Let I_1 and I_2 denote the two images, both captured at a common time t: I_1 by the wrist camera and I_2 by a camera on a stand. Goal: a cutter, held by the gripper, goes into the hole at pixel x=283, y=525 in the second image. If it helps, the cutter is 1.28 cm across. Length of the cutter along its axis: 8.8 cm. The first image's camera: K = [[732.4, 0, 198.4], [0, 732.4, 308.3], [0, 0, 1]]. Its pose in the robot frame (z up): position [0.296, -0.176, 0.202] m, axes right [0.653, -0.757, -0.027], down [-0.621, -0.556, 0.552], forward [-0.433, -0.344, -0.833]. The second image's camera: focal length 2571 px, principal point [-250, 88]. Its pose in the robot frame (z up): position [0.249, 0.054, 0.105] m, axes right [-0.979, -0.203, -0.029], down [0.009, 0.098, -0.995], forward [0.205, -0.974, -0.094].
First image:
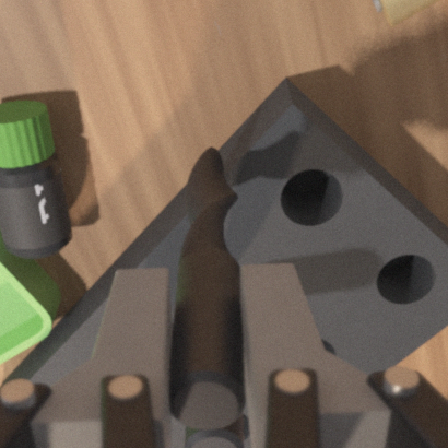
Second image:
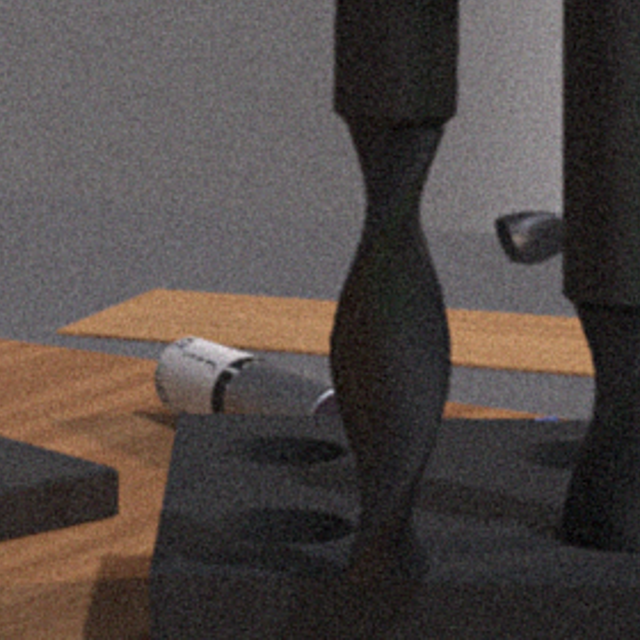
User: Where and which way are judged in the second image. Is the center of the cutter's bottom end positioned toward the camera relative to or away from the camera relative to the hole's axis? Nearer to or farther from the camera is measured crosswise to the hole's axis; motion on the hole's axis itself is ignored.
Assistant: Toward

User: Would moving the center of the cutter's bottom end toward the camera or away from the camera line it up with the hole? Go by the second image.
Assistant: Away

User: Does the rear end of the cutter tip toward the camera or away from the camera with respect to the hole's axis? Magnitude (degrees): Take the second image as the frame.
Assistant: Away, 1 degree

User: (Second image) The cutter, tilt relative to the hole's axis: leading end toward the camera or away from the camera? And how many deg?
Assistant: Toward, 1 degree

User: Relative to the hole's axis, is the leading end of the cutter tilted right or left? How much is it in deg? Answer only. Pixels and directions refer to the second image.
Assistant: Left, 1 degree
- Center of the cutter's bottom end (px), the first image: [212, 170]
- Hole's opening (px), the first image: [311, 198]
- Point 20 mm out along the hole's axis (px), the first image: [319, 233]
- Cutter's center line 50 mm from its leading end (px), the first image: [209, 275]
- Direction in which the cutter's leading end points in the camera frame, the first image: [0.03, -0.58, 0.81]
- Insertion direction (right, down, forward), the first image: [0.03, -0.55, 0.83]
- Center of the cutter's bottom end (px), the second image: [385, 574]
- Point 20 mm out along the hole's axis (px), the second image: [282, 358]
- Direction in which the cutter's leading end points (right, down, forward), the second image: [0.00, 1.00, 0.08]
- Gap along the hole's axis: 2 mm
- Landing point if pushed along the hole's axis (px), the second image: [385, 590]
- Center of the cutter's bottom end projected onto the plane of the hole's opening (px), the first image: [212, 167]

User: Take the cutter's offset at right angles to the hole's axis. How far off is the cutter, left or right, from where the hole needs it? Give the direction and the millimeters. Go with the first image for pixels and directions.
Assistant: 25 mm left

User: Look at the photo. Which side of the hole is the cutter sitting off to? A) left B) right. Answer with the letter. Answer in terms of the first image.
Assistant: A

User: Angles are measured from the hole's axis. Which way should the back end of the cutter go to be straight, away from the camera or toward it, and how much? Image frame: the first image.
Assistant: Toward the camera, 2 degrees.

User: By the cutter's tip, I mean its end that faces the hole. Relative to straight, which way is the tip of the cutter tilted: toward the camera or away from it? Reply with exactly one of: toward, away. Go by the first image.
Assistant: toward
